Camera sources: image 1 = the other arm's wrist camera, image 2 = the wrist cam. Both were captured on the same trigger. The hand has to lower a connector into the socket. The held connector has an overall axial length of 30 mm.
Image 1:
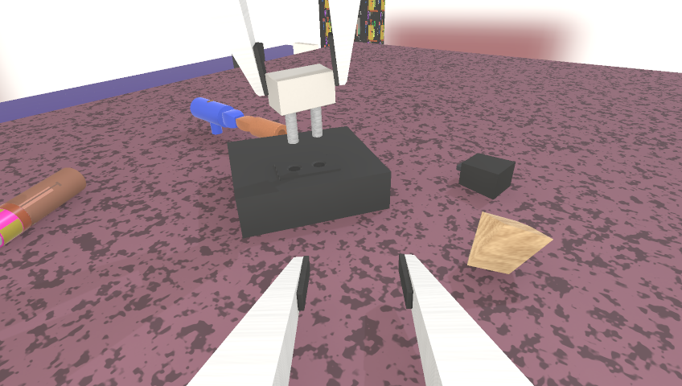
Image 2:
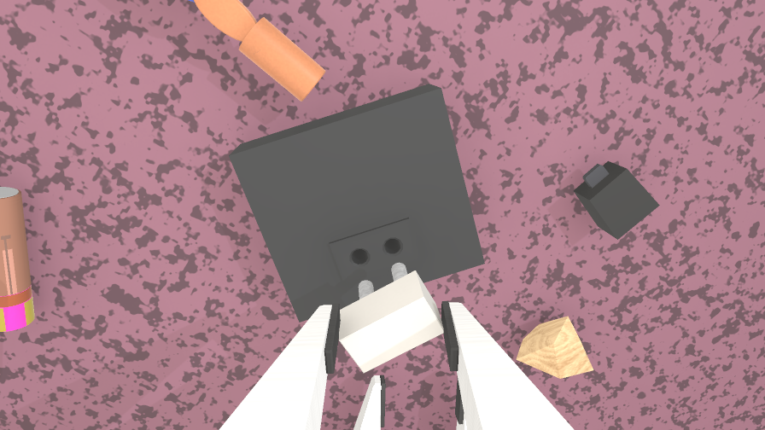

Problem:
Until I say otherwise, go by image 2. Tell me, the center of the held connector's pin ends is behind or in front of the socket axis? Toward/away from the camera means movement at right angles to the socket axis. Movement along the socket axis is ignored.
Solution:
Behind
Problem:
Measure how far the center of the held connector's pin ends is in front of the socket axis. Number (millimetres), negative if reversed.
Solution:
-2
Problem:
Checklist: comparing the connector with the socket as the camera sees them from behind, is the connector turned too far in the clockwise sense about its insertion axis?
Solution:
No
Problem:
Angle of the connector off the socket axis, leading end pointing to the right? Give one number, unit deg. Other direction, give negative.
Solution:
+1
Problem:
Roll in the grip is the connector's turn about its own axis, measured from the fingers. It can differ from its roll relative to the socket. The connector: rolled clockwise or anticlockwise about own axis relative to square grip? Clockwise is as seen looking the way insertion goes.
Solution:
Anticlockwise
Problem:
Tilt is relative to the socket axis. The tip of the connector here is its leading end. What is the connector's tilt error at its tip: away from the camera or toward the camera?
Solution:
The tip is off by 4° toward the camera.
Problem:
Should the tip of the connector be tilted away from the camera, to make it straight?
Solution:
Yes
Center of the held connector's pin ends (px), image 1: [305, 138]
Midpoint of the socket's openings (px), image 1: [306, 165]
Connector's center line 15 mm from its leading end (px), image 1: [302, 106]
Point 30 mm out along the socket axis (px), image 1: [302, 104]
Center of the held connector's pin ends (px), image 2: [382, 277]
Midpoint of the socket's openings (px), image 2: [376, 252]
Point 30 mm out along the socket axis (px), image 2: [385, 294]
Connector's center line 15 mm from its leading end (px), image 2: [387, 304]
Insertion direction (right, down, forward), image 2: [-0.10, -0.33, 0.94]
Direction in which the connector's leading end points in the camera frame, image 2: [-0.09, -0.40, 0.91]
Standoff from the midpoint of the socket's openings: 15 mm
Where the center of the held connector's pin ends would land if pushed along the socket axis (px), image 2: [377, 258]
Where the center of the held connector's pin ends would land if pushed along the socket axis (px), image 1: [307, 167]
